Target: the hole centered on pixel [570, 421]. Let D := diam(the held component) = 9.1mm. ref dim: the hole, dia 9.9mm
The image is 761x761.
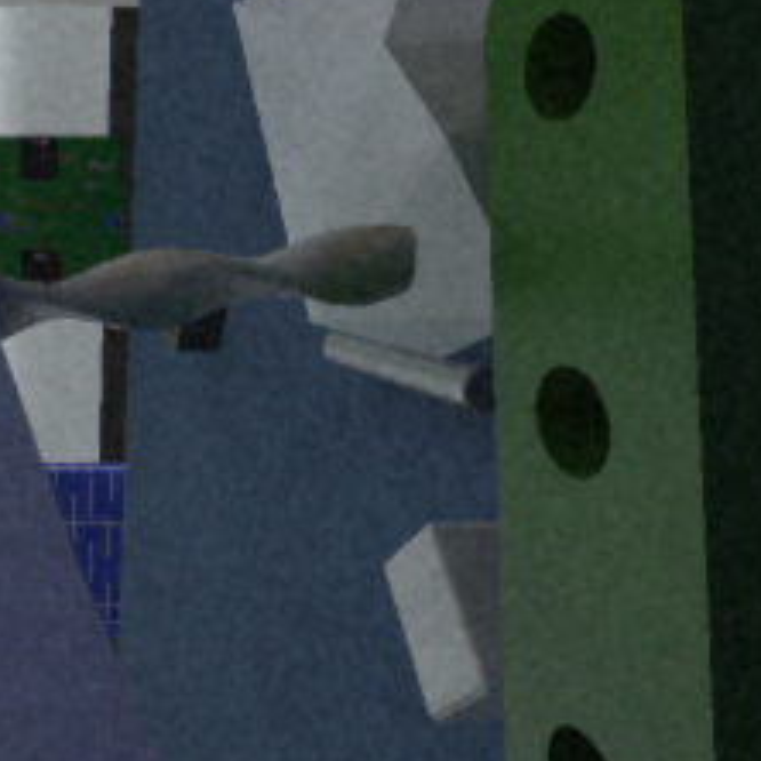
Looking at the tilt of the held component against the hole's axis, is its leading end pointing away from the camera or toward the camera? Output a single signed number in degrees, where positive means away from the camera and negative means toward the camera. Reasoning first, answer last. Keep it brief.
If it were straight, the held component would be seen about 63° from end-on
It's seen about 68° from end-on
Its tail end leans 68 - 63 = 5° away from the camera, so its leading end points toward the camera
Answer: -5
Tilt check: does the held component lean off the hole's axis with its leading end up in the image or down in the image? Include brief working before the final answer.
Leading end at [407, 259]
30 mm back along its center line: [138, 291]
If it were straight, that would be at [139, 259]
The difference has a component of 30.4 px down in the image
At about 8.89 px/mm, that's 30.4 / 8.89 = 3.4 mm
Its tail end leans asin(3.4 / 30) = 7° that way, so its leading end points up in the image
Answer: up
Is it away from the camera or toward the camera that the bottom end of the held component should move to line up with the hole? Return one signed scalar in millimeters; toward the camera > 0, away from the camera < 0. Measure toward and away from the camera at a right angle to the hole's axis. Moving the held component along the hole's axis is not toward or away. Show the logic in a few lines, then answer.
Leading end at [407, 259], hole at [570, 421]
Gap along the axis ≈ 3.6 mm
Pushed straight in, it lands at [439, 259]
Its miss has a component of 114.6 px away from the camera
Scale that way ≈ 5.86 px/mm
Offset = 114.6 / 5.86 = 19.6 mm
Answer: +19.6
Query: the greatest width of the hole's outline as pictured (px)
117
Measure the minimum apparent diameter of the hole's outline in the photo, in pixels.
71
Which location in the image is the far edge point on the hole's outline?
[535, 416]
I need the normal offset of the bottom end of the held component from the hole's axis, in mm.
25.1
